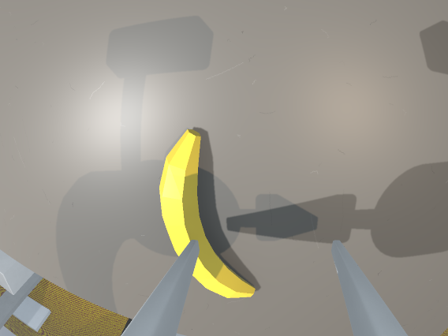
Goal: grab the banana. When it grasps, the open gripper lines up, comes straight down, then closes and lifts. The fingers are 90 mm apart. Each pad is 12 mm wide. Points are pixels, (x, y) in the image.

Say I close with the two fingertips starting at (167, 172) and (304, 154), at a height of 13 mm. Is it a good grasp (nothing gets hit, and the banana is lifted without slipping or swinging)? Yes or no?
No
